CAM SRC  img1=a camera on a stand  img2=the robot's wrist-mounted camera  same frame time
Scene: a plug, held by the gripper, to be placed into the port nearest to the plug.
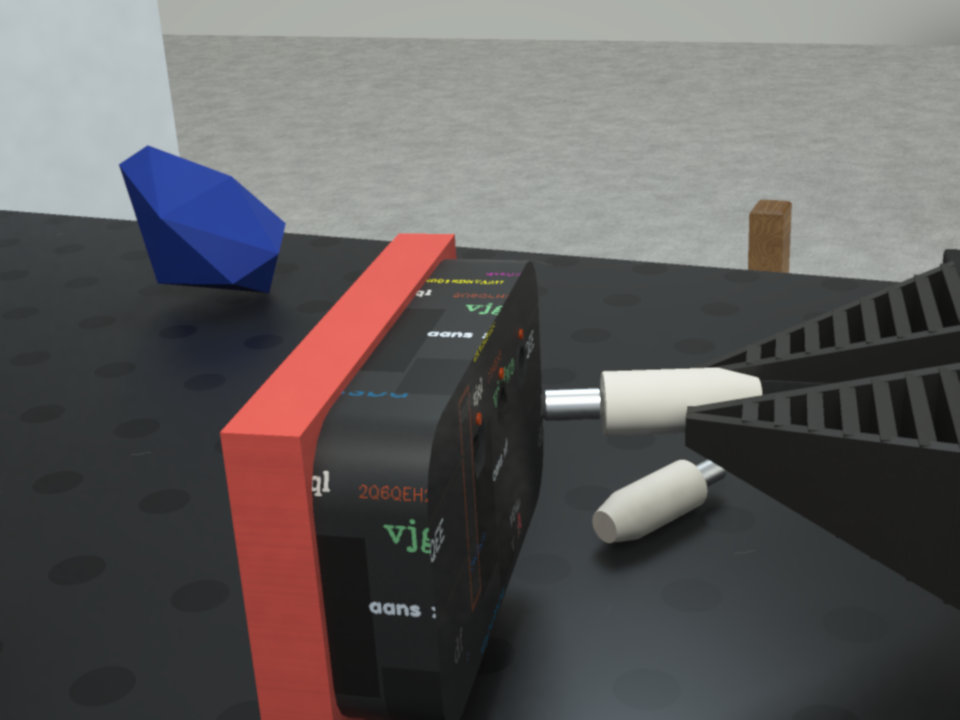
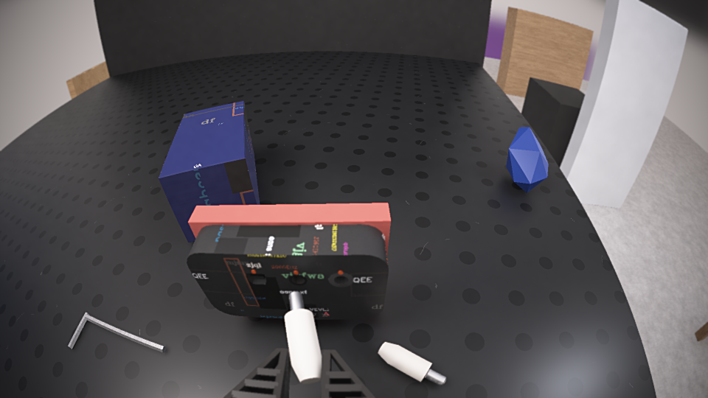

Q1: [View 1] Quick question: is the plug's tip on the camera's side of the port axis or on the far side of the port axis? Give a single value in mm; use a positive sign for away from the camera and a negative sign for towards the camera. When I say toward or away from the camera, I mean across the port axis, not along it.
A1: 0
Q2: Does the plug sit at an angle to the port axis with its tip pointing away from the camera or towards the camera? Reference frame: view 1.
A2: towards
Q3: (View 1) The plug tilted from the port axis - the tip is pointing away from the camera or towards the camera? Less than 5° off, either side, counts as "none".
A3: towards
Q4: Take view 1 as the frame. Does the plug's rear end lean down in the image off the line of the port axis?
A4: no
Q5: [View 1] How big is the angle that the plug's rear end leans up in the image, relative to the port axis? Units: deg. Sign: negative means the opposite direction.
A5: 4.4
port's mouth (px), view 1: (502, 402)
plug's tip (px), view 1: (541, 405)
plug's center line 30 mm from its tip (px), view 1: (710, 400)
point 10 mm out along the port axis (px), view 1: (557, 405)
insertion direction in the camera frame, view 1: [-0.98, -0.03, 0.21]
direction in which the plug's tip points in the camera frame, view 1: [-1.00, 0.03, 0.00]
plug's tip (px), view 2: (295, 293)
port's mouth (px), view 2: (298, 280)
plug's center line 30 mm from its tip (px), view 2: (306, 359)
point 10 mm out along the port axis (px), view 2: (295, 299)
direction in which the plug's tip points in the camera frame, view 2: [-0.25, -0.63, 0.74]
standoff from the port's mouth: 7 mm
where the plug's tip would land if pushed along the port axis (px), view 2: (296, 280)
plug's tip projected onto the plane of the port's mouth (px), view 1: (501, 404)
